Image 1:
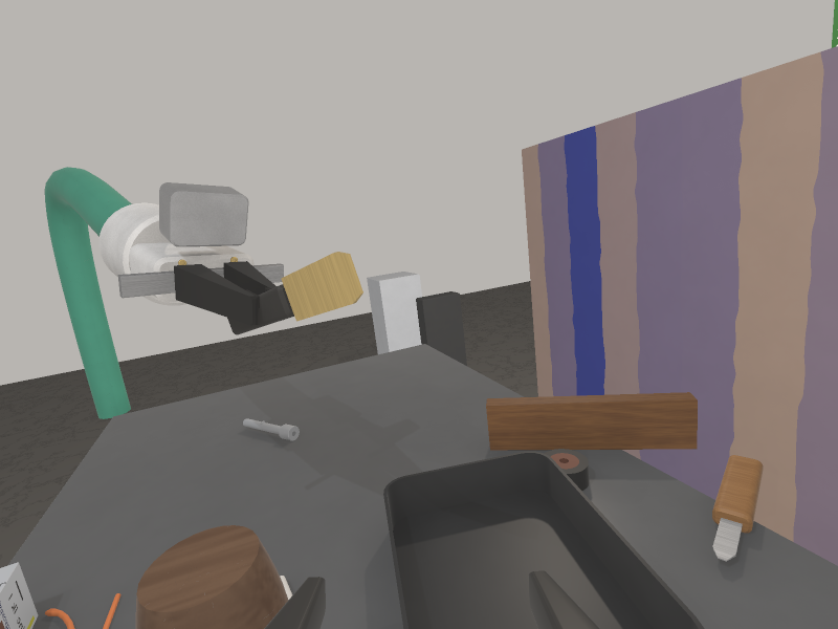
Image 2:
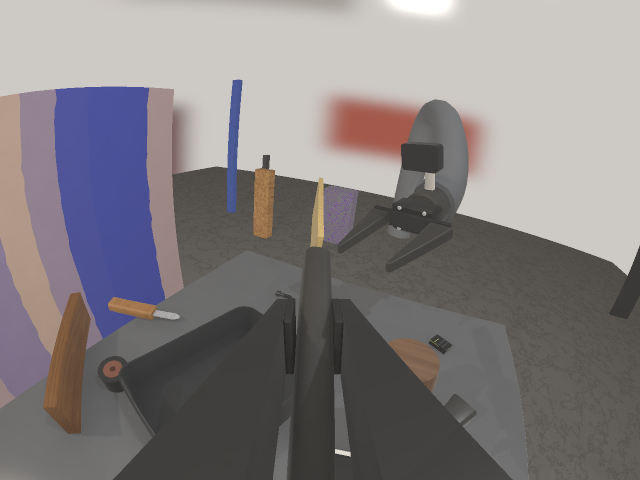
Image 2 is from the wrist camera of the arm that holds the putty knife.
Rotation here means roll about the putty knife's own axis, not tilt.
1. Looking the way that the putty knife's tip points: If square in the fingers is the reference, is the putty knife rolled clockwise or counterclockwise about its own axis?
Clockwise
